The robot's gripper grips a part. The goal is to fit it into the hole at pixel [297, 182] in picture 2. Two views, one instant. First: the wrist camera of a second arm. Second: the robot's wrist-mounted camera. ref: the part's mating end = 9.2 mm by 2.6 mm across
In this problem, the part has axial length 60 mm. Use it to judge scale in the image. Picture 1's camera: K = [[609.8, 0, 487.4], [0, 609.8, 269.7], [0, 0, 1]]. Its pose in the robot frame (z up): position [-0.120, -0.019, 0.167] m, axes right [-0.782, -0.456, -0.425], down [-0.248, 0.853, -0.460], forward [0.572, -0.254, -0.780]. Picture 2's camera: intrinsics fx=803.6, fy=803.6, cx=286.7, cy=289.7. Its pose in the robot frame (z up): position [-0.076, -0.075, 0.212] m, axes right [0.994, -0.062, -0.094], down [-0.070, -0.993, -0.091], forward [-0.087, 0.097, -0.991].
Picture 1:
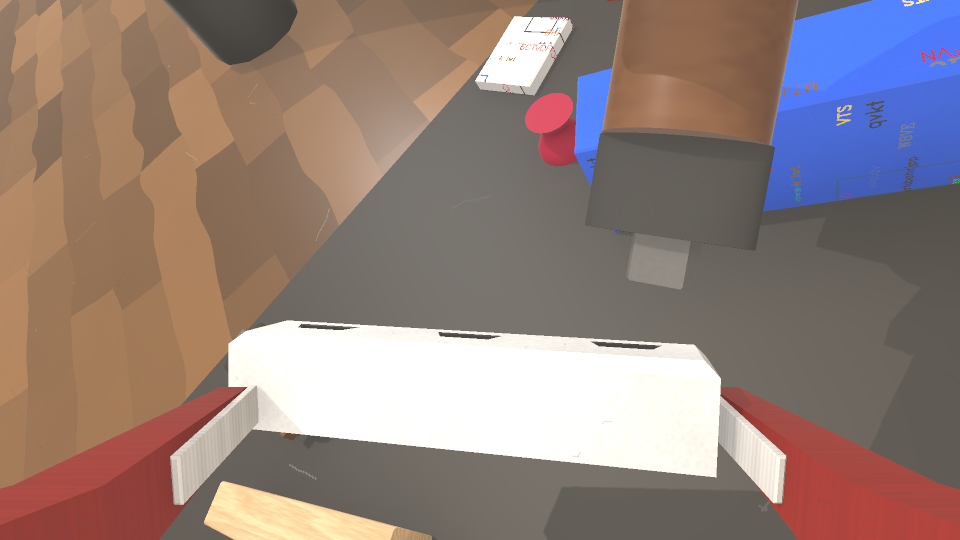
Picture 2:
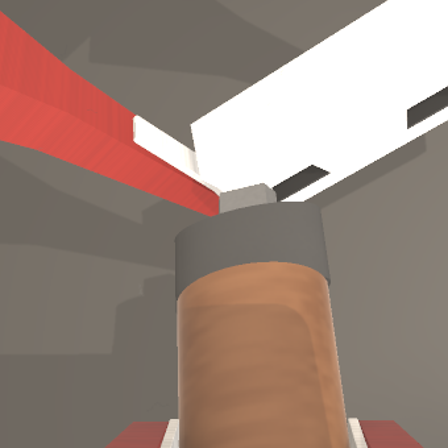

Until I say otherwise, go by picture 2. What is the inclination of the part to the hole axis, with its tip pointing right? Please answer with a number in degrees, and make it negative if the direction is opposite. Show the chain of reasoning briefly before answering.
Tip at [244, 192]
30 mm back along its center line: [257, 367]
If it were straight, that would be at [282, 356]
The difference has a component of 27.6 px left
At about 7.67 px/mm, that's 27.6 / 7.67 = 3.6 mm
Its tail end leans asin(3.6 / 30) = 7° that way, so its tip points right
Answer: 7

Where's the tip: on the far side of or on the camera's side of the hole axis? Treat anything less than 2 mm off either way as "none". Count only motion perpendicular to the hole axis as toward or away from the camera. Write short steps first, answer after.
Picture 2: tip at [244, 192], hole at [297, 182]
Picture 1: tip at [656, 284], hole at [625, 345]
Let g be the gap along the axis, d the offset away from picture 2's camera, and s the offset to the right in picture 2
s ≈ -8.7 mm
In picture 2 it looks -0.8 mm out along the axis: 0.72 g + 0.69 d + 0.03 s = -0.8
In picture 1 it looks 8.3 mm out along the axis: 0.98 g + 0.16 d + 0.06 s = 8.3
Solving: g = 11.0 mm, d = -12.3 mm
Answer: camera's side

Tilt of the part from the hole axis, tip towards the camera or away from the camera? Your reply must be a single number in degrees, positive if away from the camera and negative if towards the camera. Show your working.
Tip at [244, 192]
30 mm back along its center line: [257, 367]
If it were straight, that would be at [282, 356]
The difference has a component of 5.5 px away from the camera
At about 4.07 px/mm, that's 5.5 / 4.07 = 1.4 mm
Its tail end leans asin(1.4 / 30) = 3° that way, so its tip points towards the camera
Answer: -3

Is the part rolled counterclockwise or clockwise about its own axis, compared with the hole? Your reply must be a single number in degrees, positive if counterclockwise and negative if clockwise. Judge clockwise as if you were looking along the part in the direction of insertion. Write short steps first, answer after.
Across its tip, its midline runs from [218, 198] to [271, 186]
Matched to the hole, that would run from [221, 203] to [268, 181]
So it's rolled about 16° clockwise
Answer: -16
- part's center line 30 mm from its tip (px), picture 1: [697, 55]
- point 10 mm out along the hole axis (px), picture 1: [627, 283]
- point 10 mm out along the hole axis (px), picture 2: [310, 225]
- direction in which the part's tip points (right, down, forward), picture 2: [-0.09, -0.83, 0.55]
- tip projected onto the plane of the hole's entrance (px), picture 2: [232, 143]
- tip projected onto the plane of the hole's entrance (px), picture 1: [653, 366]

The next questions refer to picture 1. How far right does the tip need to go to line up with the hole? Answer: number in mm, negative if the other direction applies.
-4.0

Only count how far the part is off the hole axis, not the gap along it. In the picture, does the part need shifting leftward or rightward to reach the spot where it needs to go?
It needs shifting leftward.

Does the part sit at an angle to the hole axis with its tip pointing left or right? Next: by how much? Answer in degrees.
left, 7°

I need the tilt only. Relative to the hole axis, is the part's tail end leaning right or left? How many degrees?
right, 7°
